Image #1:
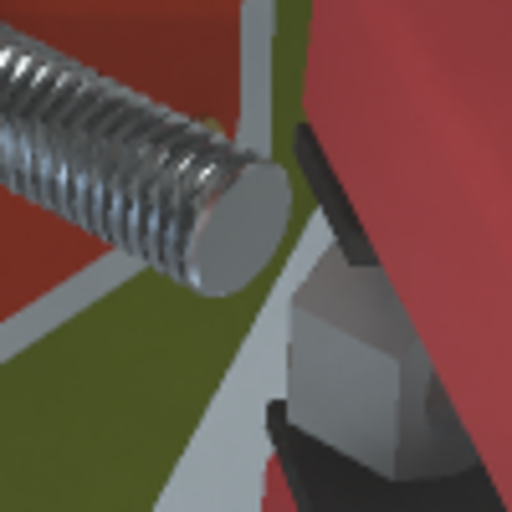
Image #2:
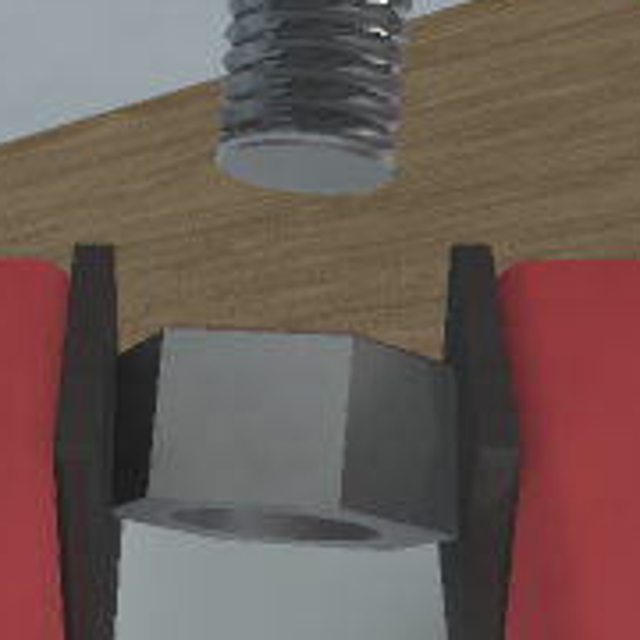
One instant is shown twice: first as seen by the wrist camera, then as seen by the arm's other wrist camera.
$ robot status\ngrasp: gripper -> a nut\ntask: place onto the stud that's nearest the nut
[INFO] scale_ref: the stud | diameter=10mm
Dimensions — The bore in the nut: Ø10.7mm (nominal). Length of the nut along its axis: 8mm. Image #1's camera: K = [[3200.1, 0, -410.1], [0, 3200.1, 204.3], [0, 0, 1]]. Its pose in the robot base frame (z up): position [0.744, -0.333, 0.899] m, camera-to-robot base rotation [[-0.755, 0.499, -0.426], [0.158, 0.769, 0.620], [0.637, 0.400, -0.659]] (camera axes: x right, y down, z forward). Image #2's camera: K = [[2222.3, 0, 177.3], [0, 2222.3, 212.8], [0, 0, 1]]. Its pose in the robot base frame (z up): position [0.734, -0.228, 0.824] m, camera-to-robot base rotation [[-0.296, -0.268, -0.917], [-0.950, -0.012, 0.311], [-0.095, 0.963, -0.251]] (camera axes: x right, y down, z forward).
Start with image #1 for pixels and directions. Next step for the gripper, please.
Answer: It's lined up and straight, so slide it straight on.
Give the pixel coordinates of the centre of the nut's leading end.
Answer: [370, 299]
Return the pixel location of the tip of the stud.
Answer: [244, 231]
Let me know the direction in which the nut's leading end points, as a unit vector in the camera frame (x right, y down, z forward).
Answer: [-0.64, -0.40, 0.66]
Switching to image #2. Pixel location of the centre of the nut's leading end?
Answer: [288, 360]
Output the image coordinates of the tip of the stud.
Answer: [306, 170]
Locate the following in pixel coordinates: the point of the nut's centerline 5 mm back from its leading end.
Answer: [280, 456]
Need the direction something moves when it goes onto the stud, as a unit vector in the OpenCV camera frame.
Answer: [0.09, -0.96, 0.25]
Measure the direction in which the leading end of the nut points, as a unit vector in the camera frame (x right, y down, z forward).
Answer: [0.09, -0.96, 0.25]
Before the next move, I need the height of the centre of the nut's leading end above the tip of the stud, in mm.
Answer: 10.2
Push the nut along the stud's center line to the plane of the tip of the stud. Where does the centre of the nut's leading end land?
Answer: [304, 170]
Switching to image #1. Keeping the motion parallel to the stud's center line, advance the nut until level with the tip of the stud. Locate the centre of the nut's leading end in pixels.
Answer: [243, 232]
